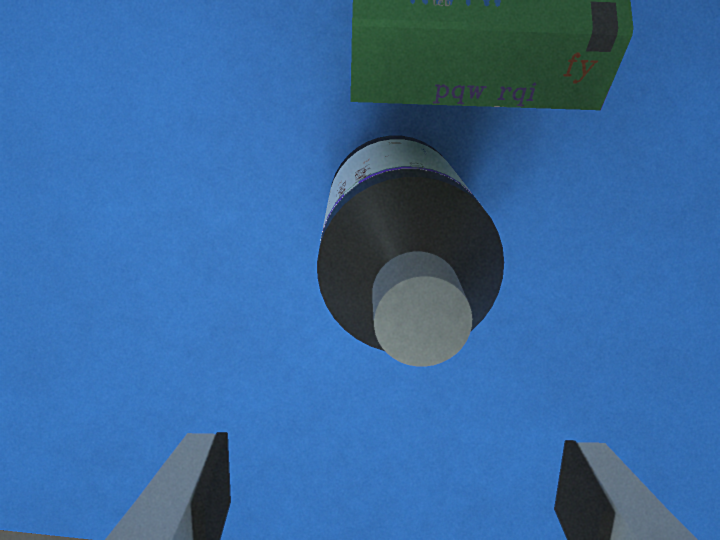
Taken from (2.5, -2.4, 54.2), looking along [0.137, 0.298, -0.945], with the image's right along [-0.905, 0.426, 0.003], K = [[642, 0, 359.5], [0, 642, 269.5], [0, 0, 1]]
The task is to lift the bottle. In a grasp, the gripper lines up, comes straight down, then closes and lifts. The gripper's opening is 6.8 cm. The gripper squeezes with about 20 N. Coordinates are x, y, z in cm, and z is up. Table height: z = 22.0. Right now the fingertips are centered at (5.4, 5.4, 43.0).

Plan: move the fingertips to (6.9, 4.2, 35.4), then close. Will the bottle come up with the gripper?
No

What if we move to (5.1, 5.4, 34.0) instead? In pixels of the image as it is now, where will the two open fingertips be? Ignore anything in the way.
(286, 299) and (487, 304)

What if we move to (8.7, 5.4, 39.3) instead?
(149, 425) and (402, 431)

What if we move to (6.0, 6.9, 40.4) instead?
(256, 455) and (524, 461)
